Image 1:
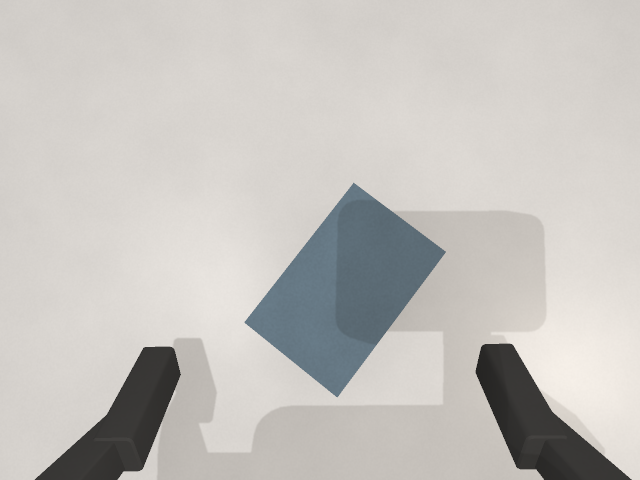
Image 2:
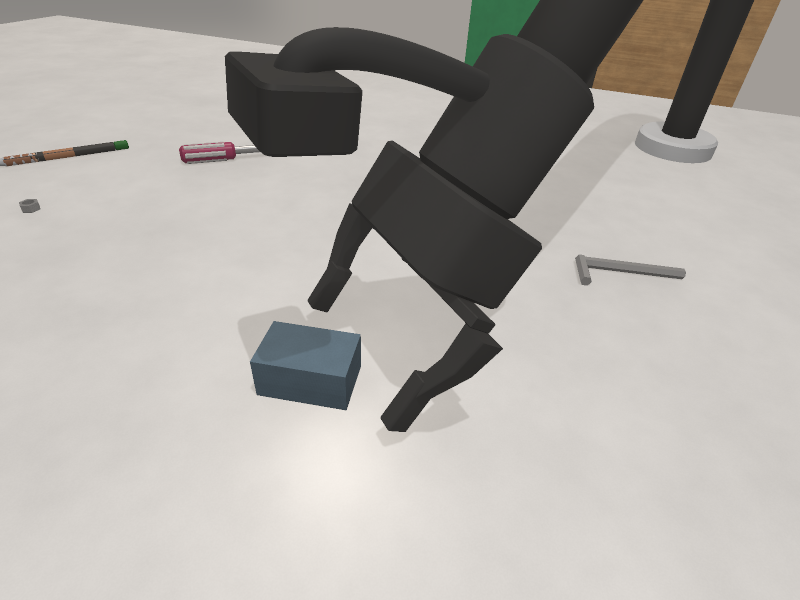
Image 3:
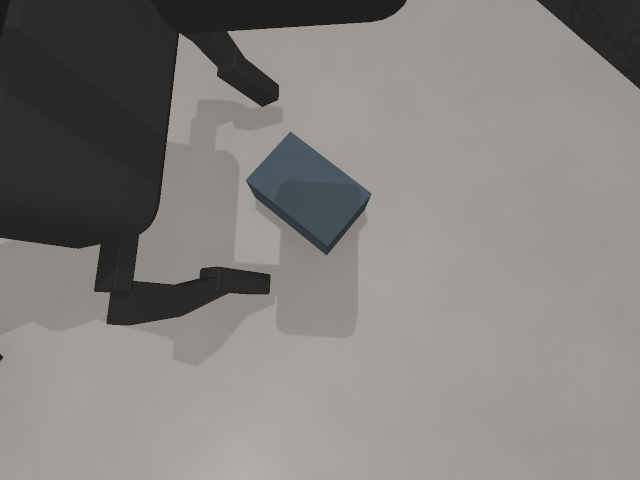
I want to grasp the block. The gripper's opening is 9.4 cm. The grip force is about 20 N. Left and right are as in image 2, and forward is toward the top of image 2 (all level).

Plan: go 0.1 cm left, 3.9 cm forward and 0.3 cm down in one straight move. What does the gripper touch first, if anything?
Nothing
